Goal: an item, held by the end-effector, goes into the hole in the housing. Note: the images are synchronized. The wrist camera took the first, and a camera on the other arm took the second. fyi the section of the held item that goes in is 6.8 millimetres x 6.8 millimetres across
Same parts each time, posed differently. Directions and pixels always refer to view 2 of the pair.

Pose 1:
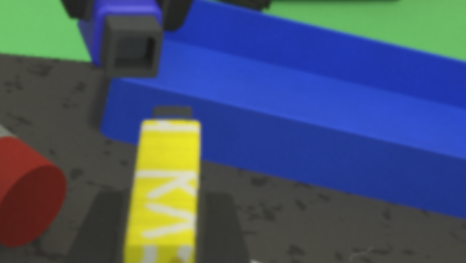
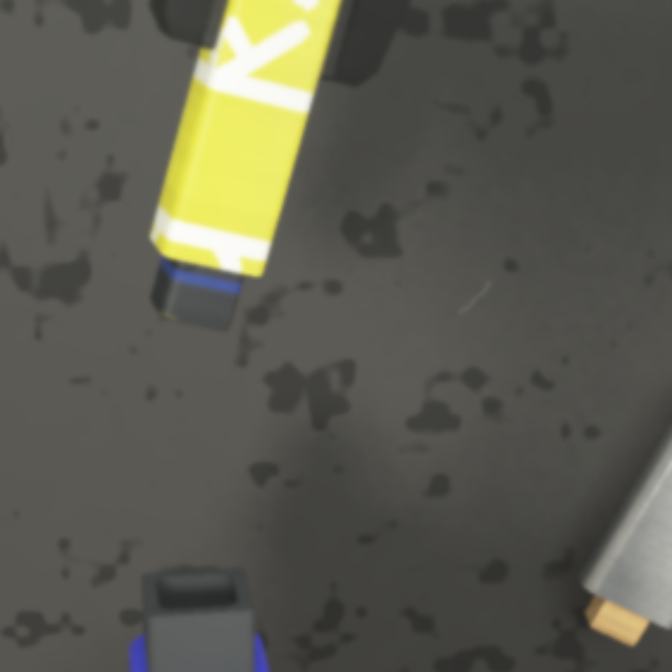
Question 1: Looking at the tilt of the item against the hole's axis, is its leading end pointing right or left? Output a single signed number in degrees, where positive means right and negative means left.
-17

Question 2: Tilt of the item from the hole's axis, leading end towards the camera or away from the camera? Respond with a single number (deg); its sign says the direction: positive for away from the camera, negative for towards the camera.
-2

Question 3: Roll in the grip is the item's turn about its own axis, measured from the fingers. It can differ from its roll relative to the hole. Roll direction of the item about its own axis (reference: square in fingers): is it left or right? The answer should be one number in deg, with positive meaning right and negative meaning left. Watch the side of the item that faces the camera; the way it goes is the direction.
0

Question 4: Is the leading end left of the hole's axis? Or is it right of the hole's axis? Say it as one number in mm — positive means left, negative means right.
0.0

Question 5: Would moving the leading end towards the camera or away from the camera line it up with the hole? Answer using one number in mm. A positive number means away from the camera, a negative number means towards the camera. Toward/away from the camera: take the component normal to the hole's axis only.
1.4

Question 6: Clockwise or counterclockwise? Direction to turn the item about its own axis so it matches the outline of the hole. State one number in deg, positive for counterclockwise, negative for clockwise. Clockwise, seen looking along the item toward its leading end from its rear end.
-8
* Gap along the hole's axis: 28.6 mm

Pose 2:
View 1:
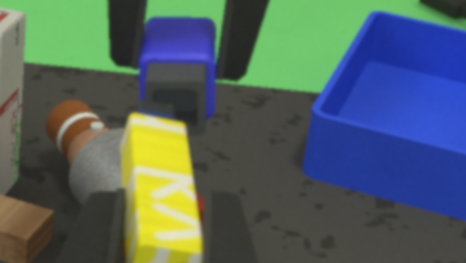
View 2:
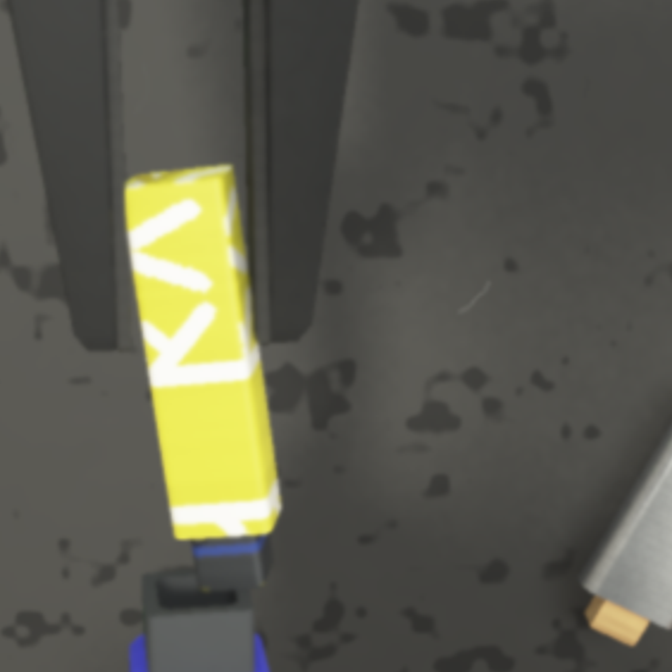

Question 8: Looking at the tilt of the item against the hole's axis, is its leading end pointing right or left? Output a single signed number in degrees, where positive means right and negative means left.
7

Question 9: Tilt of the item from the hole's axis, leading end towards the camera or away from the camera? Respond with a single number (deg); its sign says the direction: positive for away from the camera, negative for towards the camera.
-2

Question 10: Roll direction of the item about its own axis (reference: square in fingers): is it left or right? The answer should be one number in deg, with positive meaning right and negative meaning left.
-16

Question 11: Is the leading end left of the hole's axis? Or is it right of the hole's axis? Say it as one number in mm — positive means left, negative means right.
-4.1

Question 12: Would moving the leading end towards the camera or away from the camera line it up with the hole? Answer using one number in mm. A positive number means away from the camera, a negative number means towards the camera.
-1.9

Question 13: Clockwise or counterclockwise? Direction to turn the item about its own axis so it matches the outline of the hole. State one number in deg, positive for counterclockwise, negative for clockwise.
16
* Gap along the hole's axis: 0.5 mm

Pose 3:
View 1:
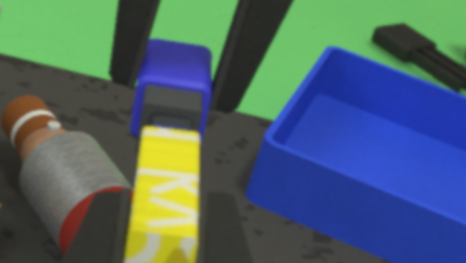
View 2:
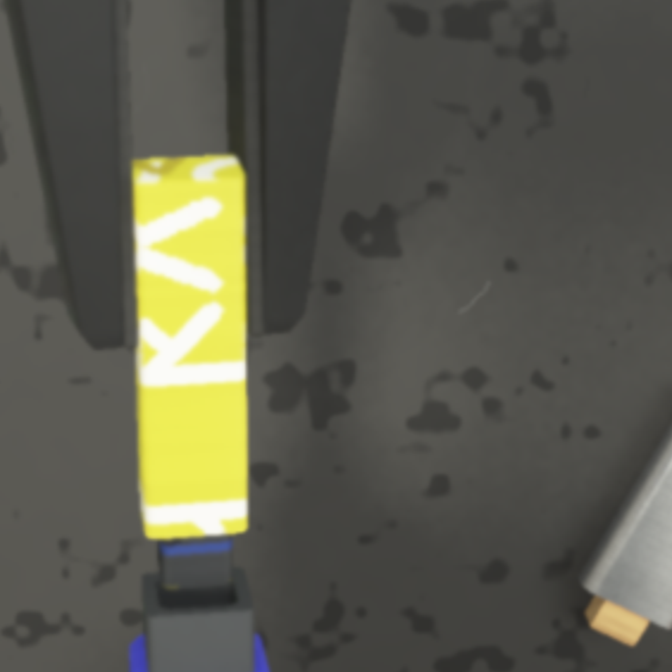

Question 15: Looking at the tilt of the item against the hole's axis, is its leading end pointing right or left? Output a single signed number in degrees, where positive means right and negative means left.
0

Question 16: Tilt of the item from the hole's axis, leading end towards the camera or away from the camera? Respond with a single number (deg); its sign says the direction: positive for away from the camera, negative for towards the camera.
5

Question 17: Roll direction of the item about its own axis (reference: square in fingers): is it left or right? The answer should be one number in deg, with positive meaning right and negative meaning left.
-7

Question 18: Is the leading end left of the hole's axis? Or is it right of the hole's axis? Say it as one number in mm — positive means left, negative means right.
0.1

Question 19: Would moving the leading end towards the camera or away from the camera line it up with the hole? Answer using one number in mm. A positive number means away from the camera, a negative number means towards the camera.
1.4

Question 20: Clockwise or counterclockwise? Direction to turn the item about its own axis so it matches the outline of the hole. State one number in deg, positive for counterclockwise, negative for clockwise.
-2
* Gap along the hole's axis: 2.7 mm

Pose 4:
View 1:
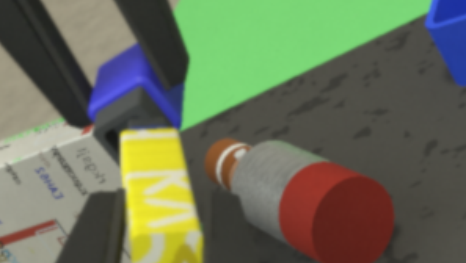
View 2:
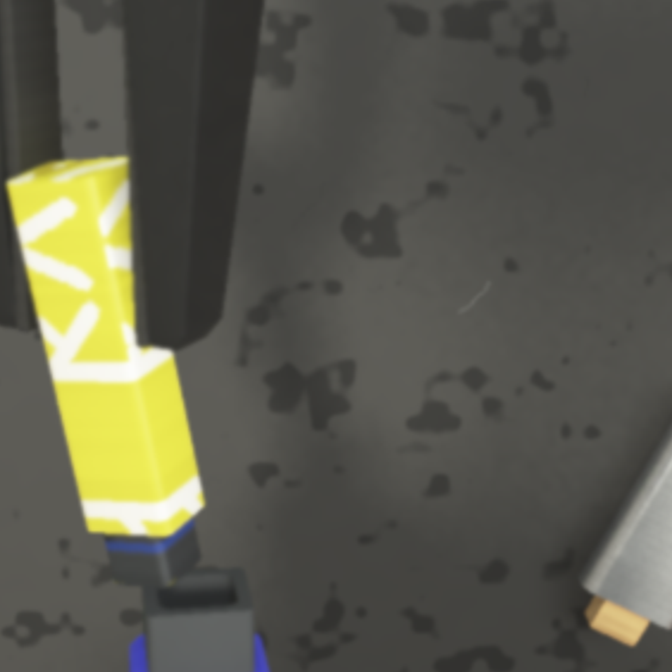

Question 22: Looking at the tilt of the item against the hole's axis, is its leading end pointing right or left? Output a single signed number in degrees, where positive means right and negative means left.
10

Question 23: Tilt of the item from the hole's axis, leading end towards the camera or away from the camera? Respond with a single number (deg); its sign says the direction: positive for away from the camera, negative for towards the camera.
1

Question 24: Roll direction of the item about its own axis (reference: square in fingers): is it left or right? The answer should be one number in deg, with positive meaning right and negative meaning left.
0

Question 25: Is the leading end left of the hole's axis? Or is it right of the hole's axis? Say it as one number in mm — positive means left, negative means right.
3.7

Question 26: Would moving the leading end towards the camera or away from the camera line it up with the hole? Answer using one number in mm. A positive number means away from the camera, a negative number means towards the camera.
0.5

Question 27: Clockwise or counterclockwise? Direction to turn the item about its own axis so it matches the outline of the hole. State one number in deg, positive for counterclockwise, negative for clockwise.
35
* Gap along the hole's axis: 2.5 mm

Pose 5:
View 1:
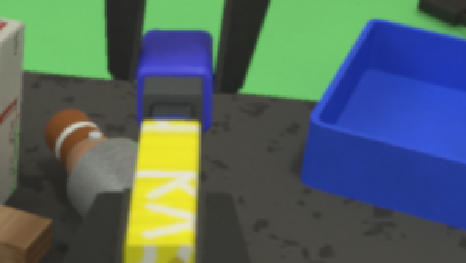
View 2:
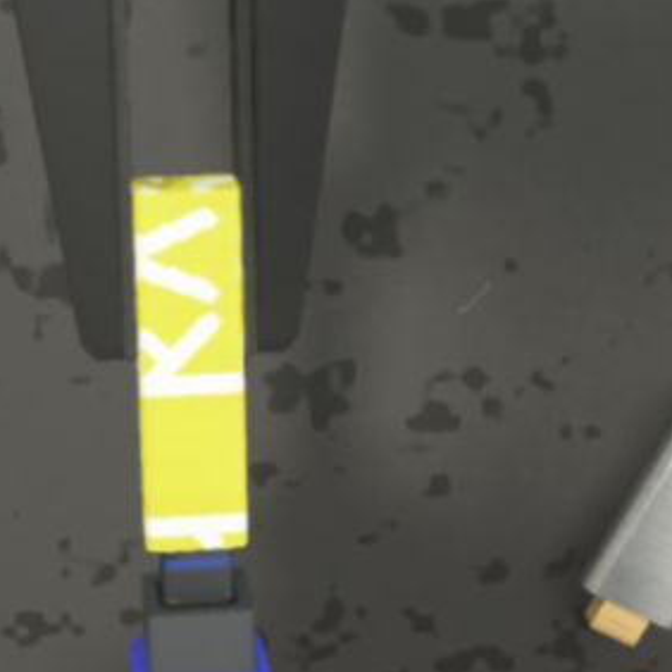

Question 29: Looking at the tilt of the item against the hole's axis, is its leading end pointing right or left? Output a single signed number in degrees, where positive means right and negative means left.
0

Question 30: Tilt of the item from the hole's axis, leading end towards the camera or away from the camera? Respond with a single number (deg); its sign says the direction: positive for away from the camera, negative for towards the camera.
0

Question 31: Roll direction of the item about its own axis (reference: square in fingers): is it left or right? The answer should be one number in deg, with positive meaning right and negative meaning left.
0

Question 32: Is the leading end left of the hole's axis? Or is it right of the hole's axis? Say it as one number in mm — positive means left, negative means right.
0.0

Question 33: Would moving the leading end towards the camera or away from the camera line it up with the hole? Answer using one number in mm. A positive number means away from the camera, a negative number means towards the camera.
0.0

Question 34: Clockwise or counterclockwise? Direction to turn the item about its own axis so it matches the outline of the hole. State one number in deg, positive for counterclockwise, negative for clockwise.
0
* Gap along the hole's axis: 0.1 mm

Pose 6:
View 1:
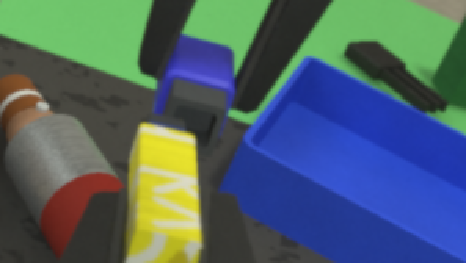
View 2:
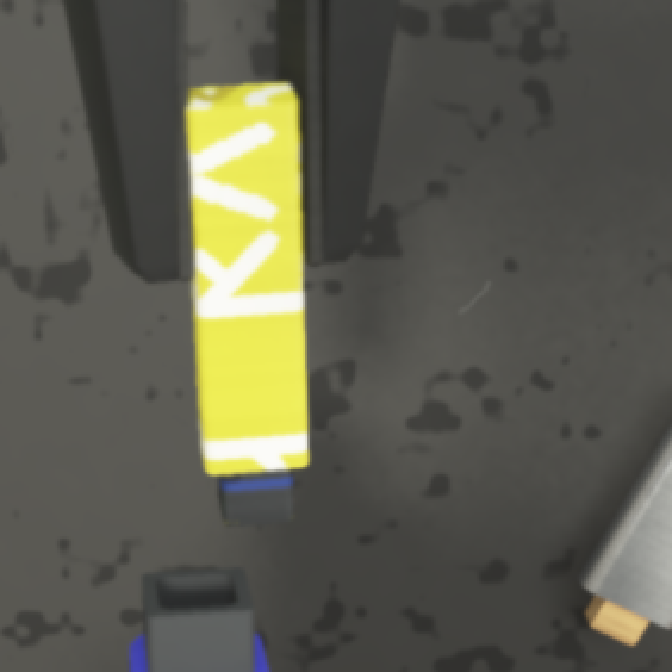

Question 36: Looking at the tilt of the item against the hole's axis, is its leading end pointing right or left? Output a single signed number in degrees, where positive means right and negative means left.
1

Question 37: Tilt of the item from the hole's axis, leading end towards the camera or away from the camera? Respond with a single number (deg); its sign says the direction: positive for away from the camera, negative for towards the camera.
6

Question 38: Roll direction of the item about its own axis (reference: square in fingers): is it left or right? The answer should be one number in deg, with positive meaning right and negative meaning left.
-16

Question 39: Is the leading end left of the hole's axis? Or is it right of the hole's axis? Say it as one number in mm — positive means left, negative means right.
-6.0

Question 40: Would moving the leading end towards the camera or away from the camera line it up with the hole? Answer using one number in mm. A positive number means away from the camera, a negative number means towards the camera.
2.2

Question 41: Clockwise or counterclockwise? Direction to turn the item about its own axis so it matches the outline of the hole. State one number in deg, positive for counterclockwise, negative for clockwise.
0
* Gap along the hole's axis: 9.4 mm
